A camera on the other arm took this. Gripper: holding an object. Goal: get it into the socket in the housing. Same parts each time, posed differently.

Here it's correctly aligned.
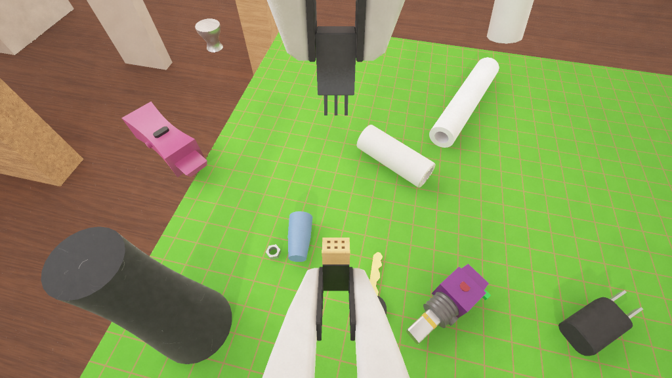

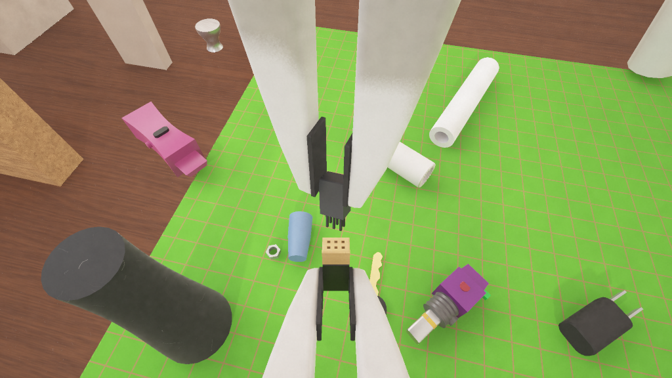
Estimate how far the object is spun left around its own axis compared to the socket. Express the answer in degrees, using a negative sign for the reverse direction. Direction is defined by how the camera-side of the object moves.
26
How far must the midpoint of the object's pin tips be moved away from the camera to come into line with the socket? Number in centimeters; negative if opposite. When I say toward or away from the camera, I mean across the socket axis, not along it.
-0.28
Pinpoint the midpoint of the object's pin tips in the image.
(335, 226)
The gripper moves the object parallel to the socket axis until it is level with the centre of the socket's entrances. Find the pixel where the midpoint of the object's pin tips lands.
(335, 238)

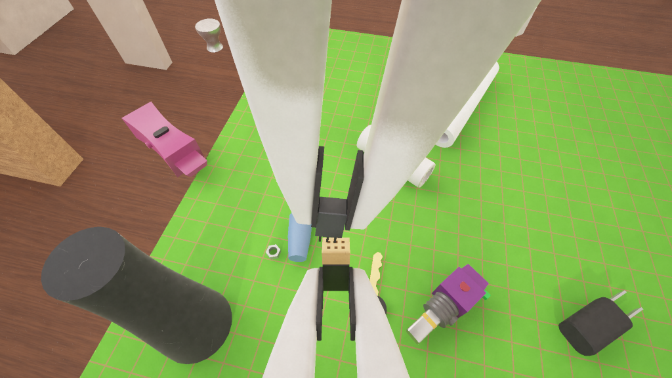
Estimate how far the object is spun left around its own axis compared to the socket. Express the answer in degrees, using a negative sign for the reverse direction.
2
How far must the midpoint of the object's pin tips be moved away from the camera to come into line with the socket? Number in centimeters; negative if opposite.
0.11
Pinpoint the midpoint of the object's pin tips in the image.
(327, 238)
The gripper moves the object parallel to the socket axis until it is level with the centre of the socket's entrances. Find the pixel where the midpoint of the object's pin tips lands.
(327, 246)
